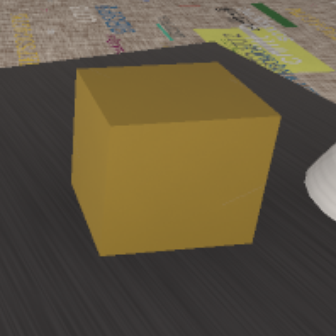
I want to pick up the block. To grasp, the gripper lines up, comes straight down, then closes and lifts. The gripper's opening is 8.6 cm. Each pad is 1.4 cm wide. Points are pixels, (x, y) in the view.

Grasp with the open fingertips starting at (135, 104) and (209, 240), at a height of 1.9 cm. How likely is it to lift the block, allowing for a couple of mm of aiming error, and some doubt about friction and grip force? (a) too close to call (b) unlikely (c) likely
c
